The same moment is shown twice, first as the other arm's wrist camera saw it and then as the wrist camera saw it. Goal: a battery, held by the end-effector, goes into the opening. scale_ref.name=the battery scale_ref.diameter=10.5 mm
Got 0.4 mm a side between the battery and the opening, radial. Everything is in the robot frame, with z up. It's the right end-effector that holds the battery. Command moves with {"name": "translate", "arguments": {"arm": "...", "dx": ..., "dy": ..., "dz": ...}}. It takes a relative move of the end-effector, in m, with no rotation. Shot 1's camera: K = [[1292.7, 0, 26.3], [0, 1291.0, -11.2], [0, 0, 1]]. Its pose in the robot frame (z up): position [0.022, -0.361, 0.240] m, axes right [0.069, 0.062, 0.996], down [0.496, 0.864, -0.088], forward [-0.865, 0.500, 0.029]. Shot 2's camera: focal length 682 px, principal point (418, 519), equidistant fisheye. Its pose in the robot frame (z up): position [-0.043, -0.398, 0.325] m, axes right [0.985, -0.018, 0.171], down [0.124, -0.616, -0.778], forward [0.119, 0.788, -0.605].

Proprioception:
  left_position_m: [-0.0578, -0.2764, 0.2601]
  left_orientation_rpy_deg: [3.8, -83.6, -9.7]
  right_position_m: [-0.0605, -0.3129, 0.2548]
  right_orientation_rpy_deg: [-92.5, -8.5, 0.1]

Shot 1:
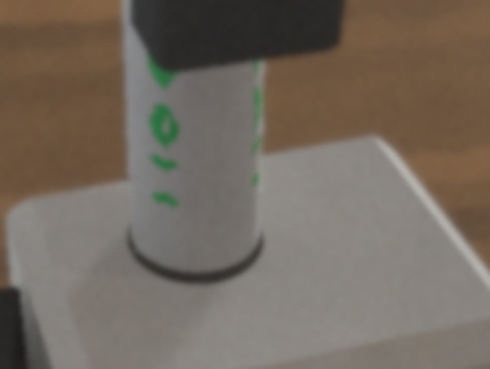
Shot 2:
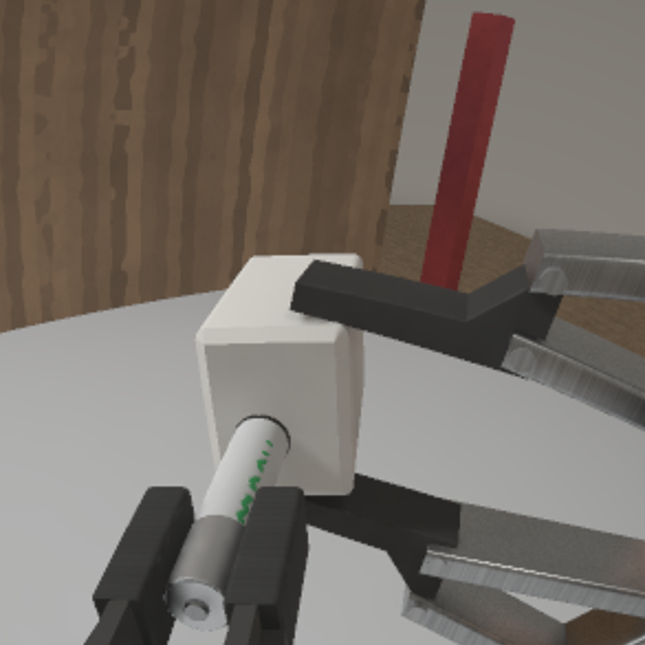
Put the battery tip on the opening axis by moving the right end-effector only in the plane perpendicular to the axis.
{"name": "translate", "arguments": {"arm": "right", "dx": 0.0000, "dy": 0.0000, "dz": 0.0000}}

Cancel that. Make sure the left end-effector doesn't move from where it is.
{"name": "translate", "arguments": {"arm": "left", "dx": 0.0000, "dy": 0.0000, "dz": 0.0000}}
